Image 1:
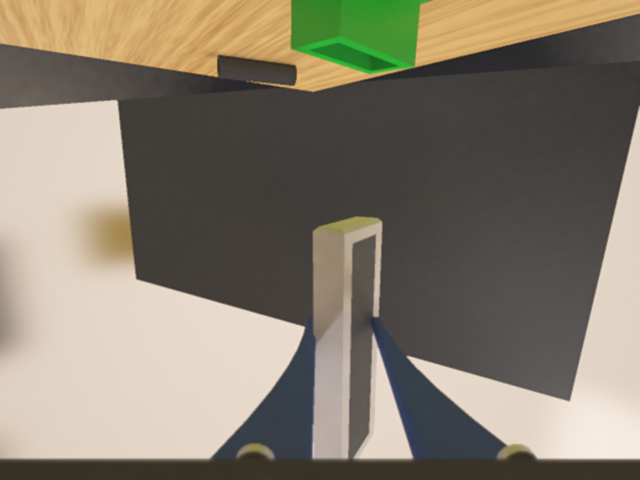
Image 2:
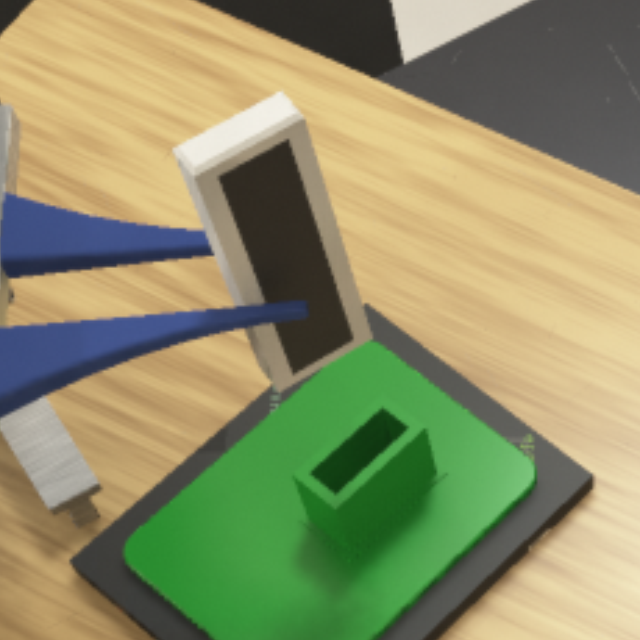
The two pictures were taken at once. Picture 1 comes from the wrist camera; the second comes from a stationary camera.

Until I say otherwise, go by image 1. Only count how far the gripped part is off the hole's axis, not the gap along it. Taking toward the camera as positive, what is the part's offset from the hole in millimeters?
4 mm
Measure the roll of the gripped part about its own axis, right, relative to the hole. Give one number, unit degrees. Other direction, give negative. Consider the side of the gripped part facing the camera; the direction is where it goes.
13
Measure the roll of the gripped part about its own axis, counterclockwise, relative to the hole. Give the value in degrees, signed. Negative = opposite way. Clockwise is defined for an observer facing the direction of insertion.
-13
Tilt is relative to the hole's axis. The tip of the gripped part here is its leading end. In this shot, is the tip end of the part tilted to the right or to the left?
It's tilted to the left.
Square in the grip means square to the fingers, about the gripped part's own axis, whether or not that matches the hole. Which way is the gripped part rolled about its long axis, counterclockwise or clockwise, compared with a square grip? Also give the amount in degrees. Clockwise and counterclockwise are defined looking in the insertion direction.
Counterclockwise, 30°
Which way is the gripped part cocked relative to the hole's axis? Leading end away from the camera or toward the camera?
Away
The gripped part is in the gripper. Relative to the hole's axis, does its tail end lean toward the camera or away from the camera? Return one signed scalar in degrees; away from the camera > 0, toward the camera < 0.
-2
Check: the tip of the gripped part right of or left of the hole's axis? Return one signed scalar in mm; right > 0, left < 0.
1
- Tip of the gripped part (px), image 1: (350, 222)
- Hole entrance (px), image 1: (357, 58)
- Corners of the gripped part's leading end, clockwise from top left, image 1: (319, 226), (356, 216), (377, 218), (342, 228)
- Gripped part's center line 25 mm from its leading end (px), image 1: (349, 293)
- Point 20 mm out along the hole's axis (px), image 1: (353, 127)
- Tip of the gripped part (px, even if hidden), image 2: (317, 355)
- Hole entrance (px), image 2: (359, 450)
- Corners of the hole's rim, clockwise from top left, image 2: (308, 473), (382, 407), (409, 428), (335, 494)
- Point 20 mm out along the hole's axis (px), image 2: (348, 414)
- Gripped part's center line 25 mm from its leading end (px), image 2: (297, 300)
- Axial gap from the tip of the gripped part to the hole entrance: 50 mm
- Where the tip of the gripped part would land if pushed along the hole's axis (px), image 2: (347, 450)
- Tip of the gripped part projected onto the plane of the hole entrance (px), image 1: (359, 55)
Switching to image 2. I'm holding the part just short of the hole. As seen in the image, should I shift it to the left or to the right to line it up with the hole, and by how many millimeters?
To the right, 3 mm
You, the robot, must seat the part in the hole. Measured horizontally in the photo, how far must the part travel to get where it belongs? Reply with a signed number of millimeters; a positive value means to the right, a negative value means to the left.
+3 mm
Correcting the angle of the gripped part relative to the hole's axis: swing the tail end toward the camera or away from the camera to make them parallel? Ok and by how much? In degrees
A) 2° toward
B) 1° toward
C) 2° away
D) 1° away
A
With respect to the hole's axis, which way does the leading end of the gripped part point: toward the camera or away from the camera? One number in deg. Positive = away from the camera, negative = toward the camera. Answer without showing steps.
-2
